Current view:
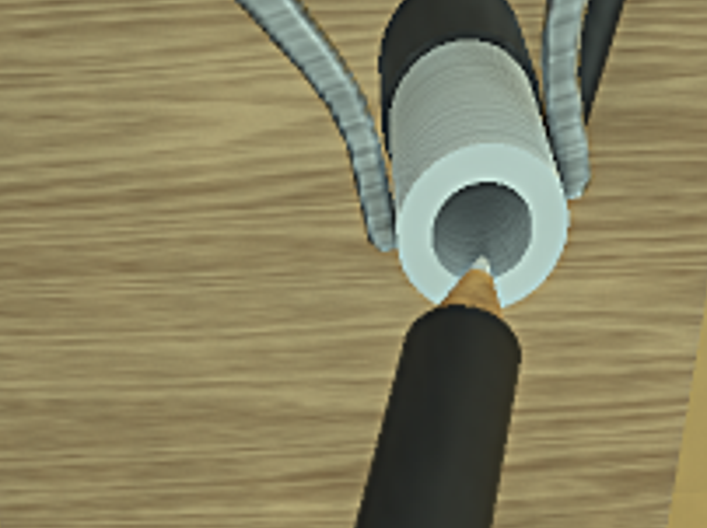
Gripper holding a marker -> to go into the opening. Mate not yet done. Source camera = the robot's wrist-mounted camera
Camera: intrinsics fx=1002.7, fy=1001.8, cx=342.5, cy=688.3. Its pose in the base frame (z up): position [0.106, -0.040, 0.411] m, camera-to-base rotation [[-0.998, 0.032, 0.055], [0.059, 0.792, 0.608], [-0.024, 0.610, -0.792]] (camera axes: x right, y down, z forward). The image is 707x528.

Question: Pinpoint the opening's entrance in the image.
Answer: (481, 233)

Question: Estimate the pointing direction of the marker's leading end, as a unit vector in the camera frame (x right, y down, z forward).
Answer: [0.21, -0.84, 0.50]

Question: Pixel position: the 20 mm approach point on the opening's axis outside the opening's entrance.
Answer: (493, 295)

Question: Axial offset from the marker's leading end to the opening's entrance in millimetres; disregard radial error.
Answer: 27.1 mm

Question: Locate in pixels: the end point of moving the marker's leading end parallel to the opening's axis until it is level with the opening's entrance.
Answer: (467, 178)

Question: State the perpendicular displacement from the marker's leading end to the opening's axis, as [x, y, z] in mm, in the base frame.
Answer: [-2.7, 8.7, -1.9]

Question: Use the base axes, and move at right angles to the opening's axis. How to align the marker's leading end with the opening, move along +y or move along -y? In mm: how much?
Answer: +y, 8.7 mm

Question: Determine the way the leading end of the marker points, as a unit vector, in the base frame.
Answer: [-0.21, -0.35, -0.92]

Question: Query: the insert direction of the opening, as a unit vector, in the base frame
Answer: [0.01, -0.21, -0.98]

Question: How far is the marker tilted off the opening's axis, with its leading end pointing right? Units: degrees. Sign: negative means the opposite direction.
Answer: 14

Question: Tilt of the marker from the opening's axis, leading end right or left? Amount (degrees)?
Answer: right, 14 degrees

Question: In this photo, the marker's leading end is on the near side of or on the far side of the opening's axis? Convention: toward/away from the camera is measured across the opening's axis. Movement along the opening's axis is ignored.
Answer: near side

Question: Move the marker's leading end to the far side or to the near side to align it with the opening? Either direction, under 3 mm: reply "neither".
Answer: far side

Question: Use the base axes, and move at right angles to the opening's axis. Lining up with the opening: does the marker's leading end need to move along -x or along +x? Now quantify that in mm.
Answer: -x, 2.7 mm

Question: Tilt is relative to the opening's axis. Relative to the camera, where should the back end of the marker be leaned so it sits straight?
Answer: Toward the camera

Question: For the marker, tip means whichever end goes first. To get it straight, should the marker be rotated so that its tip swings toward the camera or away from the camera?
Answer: Away from the camera
